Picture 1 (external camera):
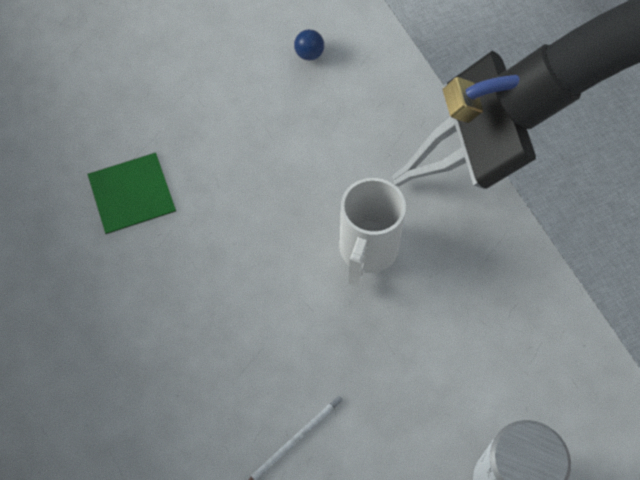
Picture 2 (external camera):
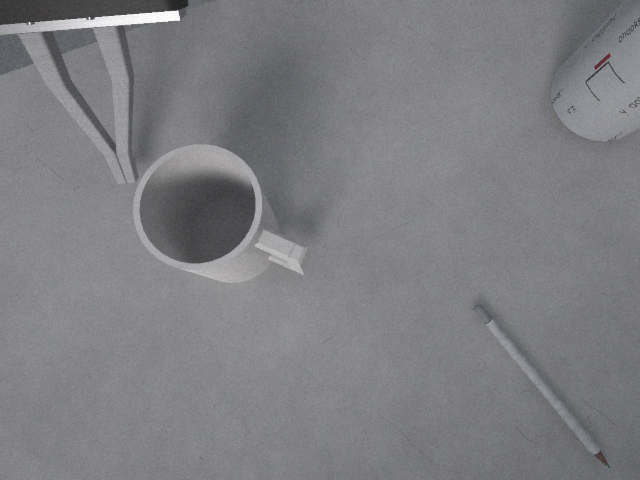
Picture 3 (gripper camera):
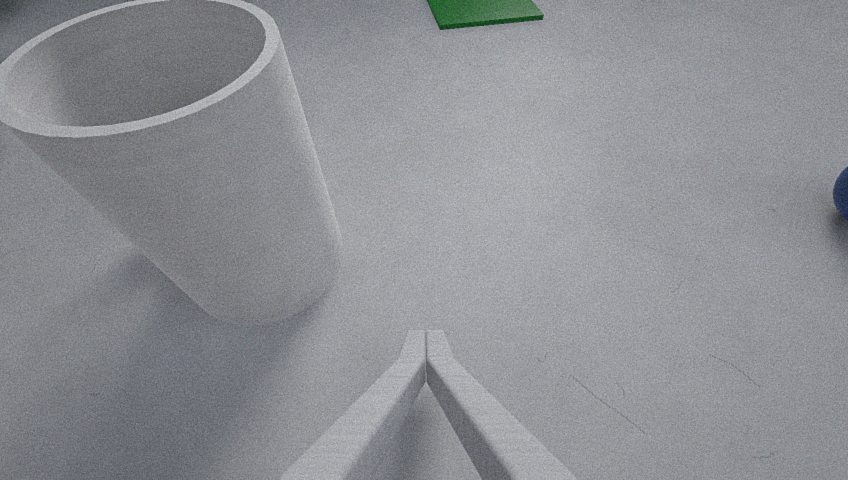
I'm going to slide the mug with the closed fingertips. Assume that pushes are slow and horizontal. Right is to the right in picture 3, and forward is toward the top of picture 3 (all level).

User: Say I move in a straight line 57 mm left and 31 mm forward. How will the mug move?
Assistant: It slides along with almost no turn.
